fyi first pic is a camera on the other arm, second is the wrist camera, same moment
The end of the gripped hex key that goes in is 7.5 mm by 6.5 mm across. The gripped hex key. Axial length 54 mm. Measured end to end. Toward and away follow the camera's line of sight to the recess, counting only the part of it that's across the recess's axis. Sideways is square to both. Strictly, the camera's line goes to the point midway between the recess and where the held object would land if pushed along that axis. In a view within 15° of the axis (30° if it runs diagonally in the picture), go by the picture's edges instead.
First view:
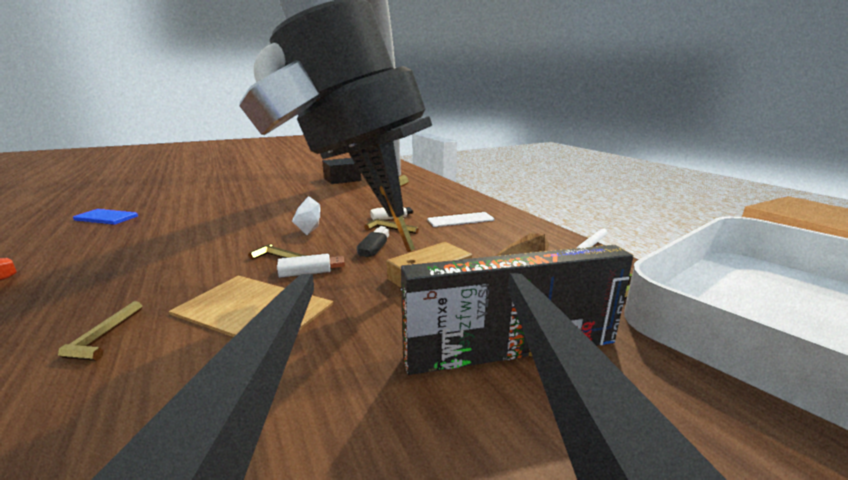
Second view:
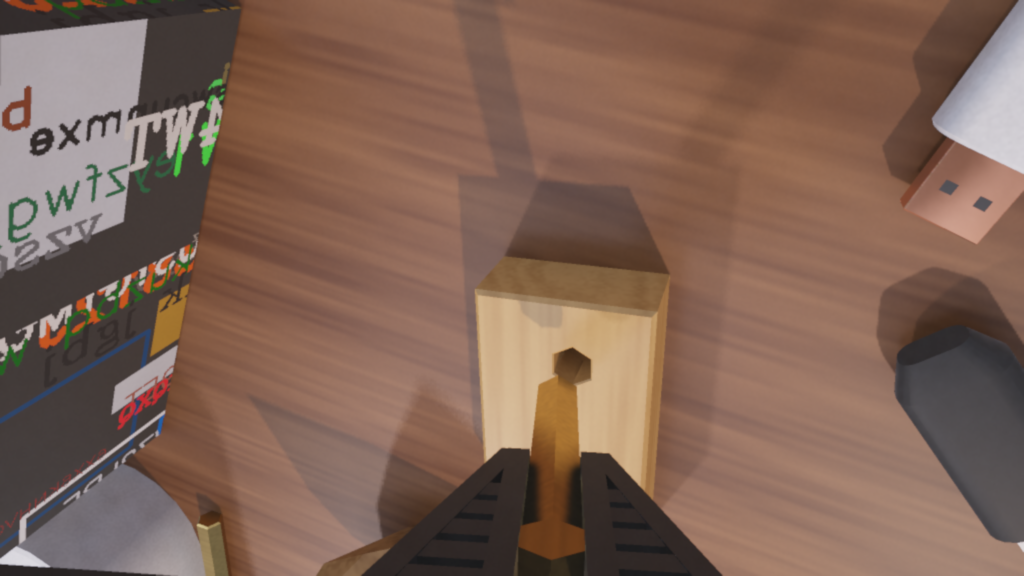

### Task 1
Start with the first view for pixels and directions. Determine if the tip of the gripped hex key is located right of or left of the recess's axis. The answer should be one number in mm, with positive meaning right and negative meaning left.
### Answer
0.1
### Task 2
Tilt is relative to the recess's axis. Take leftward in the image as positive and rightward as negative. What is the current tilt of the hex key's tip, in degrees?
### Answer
-19.7°
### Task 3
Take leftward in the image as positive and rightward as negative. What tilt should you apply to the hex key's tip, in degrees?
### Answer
19.7°
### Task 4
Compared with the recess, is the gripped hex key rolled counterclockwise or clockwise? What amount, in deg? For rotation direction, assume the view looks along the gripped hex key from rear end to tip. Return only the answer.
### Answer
0.0°
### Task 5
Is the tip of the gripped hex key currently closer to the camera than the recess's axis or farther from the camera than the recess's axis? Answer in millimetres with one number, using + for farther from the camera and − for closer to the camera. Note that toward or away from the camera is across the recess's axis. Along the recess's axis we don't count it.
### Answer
-0.1
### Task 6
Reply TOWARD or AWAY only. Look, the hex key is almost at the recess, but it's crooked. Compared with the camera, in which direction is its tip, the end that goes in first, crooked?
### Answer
TOWARD
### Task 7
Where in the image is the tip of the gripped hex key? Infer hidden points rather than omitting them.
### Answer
(411, 250)
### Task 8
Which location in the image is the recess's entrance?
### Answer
(411, 261)
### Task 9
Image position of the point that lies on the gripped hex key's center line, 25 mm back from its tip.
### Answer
(399, 220)
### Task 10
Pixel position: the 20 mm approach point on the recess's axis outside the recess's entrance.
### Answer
(410, 237)
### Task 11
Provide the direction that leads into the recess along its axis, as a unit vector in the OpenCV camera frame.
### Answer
[0.00, 0.93, 0.38]
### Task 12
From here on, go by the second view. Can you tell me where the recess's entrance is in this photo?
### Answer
(571, 367)
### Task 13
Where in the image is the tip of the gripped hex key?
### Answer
(557, 395)
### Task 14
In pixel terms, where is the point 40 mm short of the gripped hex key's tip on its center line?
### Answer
(552, 518)
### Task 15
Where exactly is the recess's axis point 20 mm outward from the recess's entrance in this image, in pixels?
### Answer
(539, 431)
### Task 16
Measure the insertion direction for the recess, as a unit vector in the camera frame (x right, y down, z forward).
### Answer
[0.33, -0.41, 0.85]
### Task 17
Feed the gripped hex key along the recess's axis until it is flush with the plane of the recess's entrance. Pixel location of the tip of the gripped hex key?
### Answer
(571, 366)
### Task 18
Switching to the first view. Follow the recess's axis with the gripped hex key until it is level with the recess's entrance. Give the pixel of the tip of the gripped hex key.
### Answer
(411, 261)
